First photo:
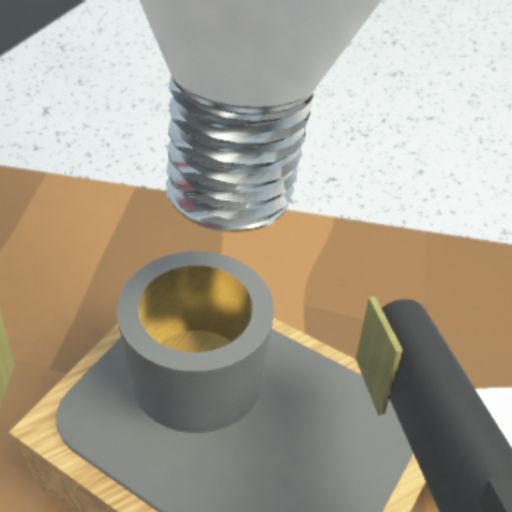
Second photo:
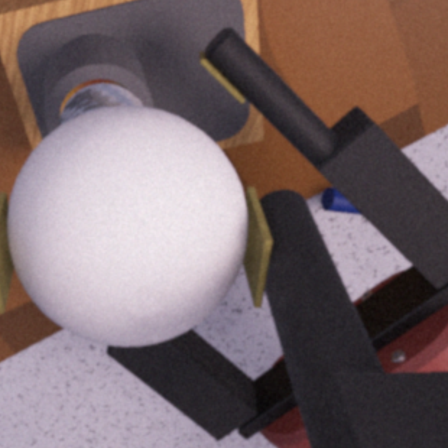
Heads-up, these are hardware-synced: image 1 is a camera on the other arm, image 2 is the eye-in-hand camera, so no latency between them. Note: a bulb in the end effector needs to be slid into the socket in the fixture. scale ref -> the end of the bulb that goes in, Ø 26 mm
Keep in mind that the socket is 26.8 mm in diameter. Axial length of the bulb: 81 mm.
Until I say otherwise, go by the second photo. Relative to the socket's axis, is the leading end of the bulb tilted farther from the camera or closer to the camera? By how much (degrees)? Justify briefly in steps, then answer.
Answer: Leading end at (102, 123)
50 mm back along its center line: (123, 211)
If it were straight, that would be at (119, 225)
The difference has a component of 13.3 px closer to the camera
At about 3.63 px/mm, that's 13.3 / 3.63 = 3.7 mm
Its tail end leans asin(3.7 / 50) = 4° that way, so its leading end points farther from the camera
So: farther, 4 degrees

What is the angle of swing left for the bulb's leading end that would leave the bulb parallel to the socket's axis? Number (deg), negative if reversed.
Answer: -2

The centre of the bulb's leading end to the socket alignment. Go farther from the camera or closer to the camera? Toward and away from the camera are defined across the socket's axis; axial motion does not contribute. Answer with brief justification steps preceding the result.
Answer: The second photo: leading end at (102, 123), socket at (100, 117)
The first photo: leading end at (228, 194), socket at (195, 306)
Let g be the gap along the axis, d the offset away from the second photo's camera, and s the offset to the right in the second photo
s ≈ 0.4 mm
In the second photo it looks 2.0 mm out along the axis: 0.44 g + 0.9 d = 2.0
In the first photo it looks 22.7 mm out along the axis: 0.65 g - 0.58 d - 0.49 s = 22.7
Solving: g = 25.9 mm, d = -10.4 mm
So: farther

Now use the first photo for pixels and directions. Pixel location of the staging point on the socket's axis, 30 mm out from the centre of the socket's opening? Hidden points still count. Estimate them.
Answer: (193, 203)

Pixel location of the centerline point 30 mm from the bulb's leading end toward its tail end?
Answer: (247, 41)

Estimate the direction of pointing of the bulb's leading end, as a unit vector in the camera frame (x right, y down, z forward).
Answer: [-0.05, 0.61, 0.79]

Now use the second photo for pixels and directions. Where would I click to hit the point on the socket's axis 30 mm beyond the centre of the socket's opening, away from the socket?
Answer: (107, 162)

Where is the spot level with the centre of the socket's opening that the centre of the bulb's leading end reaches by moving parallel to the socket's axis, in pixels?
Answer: (96, 87)

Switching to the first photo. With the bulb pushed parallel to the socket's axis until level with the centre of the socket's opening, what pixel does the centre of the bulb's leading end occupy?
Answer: (224, 281)

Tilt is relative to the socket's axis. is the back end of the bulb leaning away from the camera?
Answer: yes

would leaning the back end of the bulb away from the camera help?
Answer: no
